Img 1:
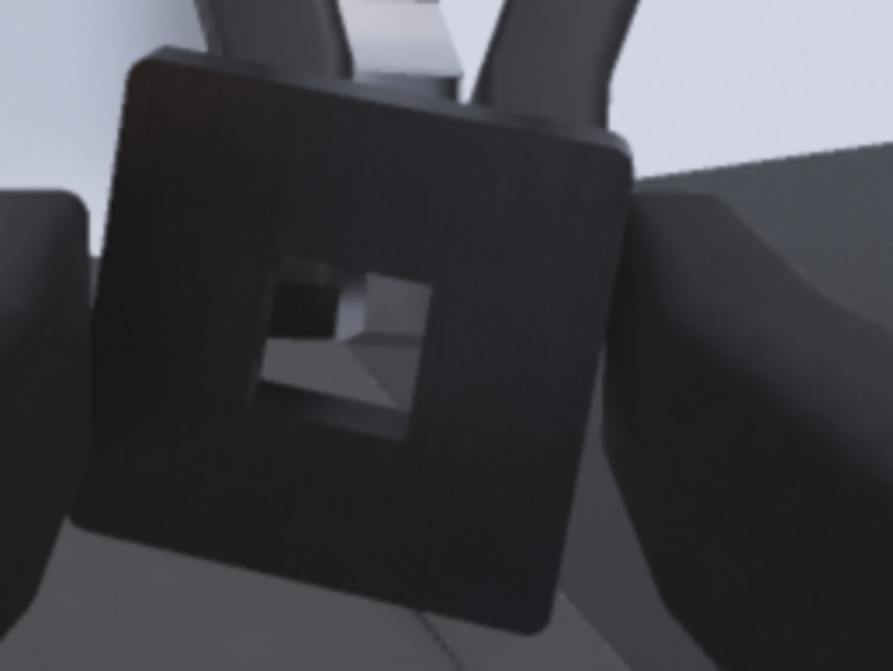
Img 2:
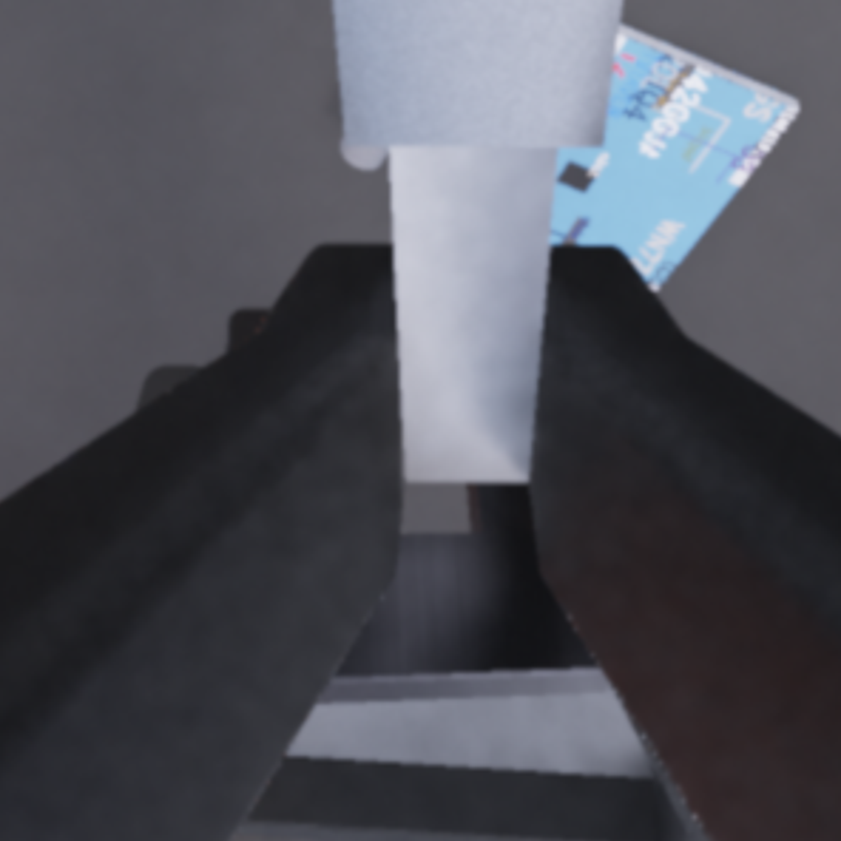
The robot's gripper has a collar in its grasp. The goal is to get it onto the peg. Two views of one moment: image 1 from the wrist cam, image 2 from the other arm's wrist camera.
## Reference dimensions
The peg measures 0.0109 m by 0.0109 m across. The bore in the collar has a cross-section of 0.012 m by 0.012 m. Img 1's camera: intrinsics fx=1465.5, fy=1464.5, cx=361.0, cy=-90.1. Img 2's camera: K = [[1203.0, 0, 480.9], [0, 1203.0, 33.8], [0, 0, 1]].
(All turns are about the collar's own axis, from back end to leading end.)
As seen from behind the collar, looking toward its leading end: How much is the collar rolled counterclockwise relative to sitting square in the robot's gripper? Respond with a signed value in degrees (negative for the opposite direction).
-9
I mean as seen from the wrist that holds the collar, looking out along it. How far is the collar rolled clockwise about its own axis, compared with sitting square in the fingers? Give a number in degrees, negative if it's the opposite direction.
9
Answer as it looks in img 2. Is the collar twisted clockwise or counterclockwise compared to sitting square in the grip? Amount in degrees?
Counterclockwise, 9°
